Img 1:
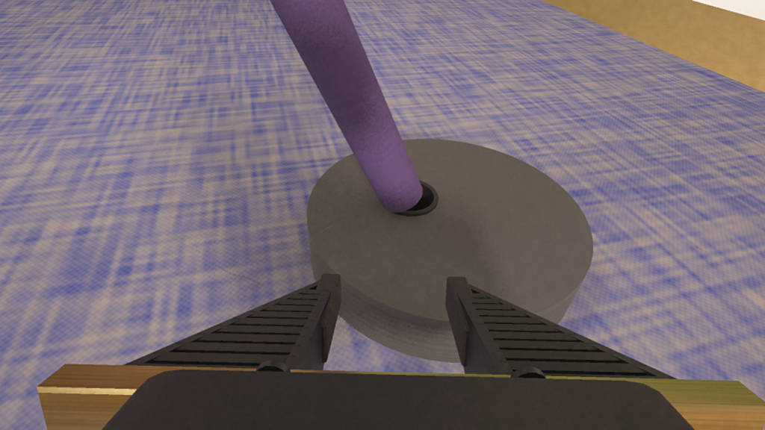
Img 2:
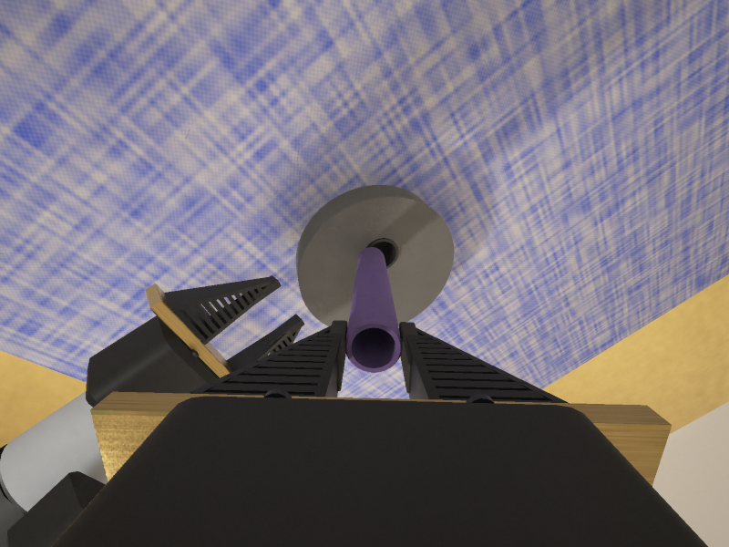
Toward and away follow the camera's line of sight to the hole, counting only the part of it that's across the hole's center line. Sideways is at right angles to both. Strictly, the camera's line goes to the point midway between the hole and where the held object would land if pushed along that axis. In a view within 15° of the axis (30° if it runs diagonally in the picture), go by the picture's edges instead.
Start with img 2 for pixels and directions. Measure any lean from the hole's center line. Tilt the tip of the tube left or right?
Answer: Left
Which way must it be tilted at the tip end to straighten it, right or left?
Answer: left
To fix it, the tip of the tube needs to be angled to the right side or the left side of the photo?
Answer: It needs to be angled to the left side.
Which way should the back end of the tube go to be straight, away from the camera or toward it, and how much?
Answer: Away from the camera, 24 degrees.
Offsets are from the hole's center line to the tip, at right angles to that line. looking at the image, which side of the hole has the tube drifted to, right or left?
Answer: left
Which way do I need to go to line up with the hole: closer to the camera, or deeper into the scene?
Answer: Deeper into the scene.
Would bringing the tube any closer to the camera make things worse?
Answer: Yes
